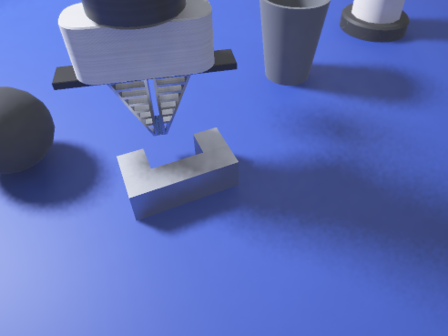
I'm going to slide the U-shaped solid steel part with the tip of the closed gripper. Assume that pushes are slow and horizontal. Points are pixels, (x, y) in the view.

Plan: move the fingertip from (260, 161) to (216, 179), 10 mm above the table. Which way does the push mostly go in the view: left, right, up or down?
left

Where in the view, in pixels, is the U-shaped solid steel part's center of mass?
(180, 174)

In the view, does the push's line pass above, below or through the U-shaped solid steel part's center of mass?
Below it

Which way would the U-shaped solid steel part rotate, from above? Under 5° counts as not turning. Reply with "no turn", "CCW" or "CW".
CW
